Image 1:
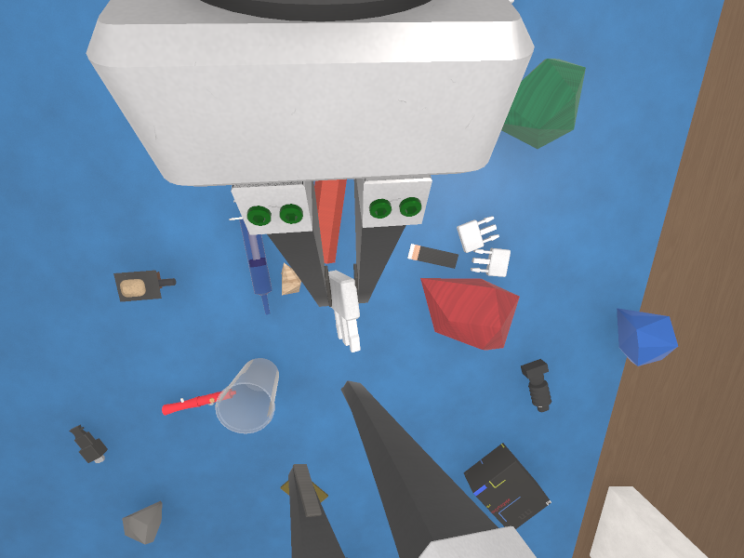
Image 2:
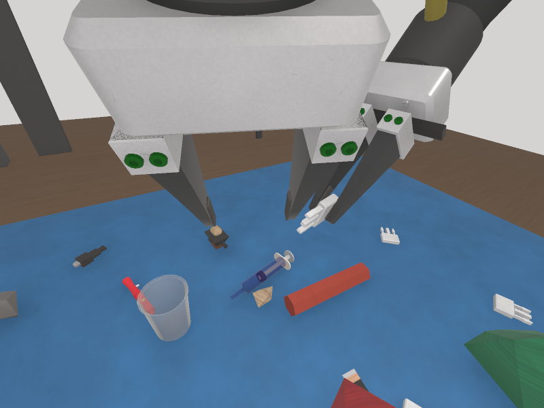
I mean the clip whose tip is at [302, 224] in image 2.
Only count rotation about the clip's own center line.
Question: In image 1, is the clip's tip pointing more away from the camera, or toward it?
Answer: away

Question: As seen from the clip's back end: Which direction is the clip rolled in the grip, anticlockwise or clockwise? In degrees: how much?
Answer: anticlockwise, 18 degrees

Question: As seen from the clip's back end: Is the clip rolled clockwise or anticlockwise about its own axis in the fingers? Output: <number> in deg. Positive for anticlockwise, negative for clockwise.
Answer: 18
